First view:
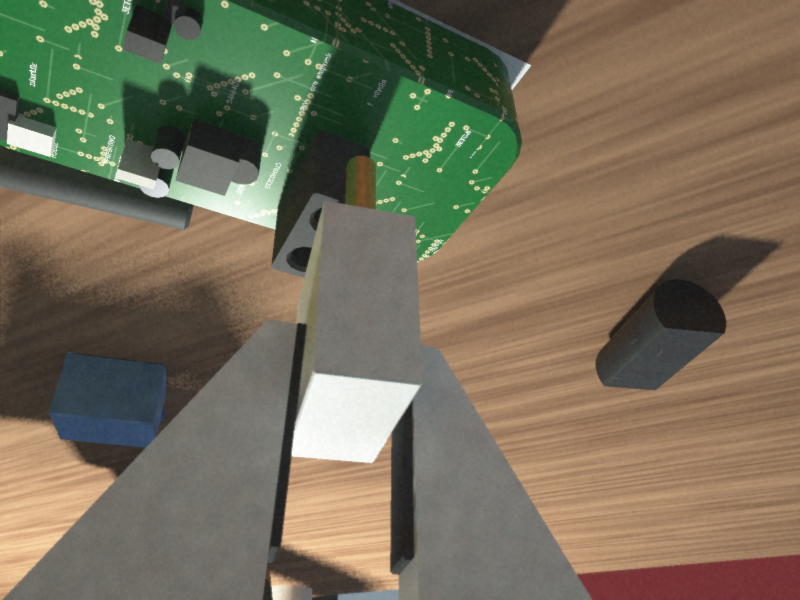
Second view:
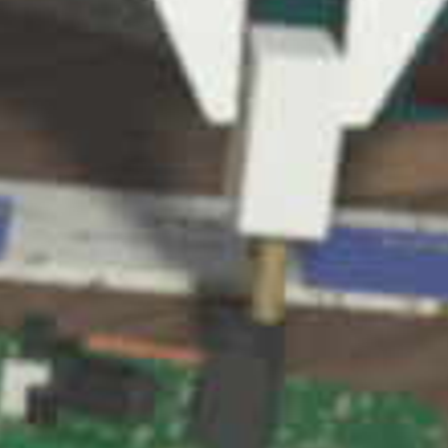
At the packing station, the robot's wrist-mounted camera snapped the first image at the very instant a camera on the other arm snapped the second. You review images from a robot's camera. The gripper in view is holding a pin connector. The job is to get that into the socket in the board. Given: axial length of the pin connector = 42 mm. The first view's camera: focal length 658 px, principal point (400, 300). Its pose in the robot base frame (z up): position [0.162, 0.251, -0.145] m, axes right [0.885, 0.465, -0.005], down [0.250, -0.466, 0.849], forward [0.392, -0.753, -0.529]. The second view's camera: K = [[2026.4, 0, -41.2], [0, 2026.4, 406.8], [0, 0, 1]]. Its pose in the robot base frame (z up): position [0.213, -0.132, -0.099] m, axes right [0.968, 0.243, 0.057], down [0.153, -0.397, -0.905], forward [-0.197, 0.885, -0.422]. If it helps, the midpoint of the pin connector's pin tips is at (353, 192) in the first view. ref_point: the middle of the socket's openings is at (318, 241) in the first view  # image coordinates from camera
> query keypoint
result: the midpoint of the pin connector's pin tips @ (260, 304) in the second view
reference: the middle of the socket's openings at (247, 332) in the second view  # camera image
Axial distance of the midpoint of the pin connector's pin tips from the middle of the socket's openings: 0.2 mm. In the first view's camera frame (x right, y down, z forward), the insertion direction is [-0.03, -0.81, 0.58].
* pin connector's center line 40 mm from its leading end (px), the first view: (347, 409)
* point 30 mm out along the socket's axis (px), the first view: (310, 387)
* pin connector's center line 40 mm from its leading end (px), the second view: (292, 55)
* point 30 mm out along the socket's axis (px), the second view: (273, 140)
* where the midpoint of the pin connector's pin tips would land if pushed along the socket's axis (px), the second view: (260, 305)
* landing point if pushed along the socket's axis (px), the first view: (353, 192)
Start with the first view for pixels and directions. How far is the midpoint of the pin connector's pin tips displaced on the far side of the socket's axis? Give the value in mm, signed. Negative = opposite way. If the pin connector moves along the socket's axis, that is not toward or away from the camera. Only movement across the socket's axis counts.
-13.1
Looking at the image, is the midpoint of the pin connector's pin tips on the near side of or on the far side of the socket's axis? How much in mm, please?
near side, 13.1 mm
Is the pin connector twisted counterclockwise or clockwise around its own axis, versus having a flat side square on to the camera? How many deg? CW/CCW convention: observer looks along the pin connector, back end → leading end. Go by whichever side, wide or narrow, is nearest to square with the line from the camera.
clockwise, 11 degrees
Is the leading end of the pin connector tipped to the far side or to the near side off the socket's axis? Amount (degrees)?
0 degrees
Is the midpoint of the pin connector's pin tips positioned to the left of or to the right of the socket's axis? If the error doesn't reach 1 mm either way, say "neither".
right
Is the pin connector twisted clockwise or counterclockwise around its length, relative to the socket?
counterclockwise
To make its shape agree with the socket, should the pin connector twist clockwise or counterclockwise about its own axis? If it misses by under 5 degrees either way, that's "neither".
clockwise
